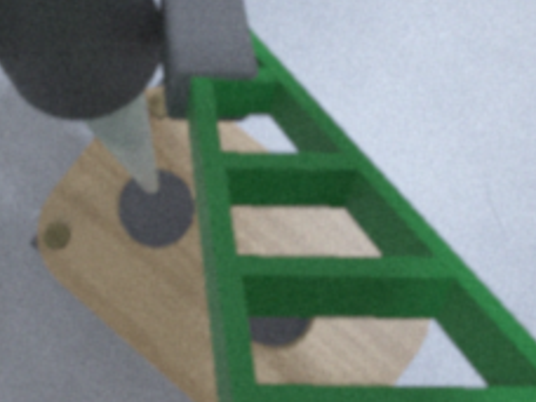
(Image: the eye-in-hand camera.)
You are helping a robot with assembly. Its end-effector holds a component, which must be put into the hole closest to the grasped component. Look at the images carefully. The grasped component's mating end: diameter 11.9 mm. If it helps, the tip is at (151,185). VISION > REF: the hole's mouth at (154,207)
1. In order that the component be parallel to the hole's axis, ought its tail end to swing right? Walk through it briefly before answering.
Tip at (151,185)
50 mm back along its center line: (89,57)
If it were straight, that would be at (121,161)
The difference has a component of 31.6 px left
At about 8.8 px/mm, that's 31.6 / 8.8 = 3.6 mm
Its tail end leans asin(3.6 / 50) = 4° that way, so its tip points right
Final answer: yes
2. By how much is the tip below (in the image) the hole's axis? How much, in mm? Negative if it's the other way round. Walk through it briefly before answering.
Tip at (151,185), hole at (154,207)
Gap along the axis ≈ 7.1 mm
Pushed straight in, it lands at (154,187)
Its miss has a component of 19.5 px up in the image
Scale that way ≈ 6.21 px/mm
Offset = 19.5 / 6.21 = 3.1 mm
Final answer: -3.1
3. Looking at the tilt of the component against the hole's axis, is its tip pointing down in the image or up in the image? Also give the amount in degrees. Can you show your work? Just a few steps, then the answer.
Tip at (151,185)
50 mm back along its center line: (89,57)
If it were straight, that would be at (121,161)
The difference has a component of 106.9 px up in the image
At about 8.85 px/mm, that's 106.9 / 8.85 = 12.1 mm
Its tail end leans asin(12.1 / 50) = 14° that way, so its tip points down in the image
Final answer: down, 14°
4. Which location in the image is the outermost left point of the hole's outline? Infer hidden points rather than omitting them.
(114,207)
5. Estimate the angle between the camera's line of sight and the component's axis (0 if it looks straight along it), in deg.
19°
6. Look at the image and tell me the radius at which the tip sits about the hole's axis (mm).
3.1 mm
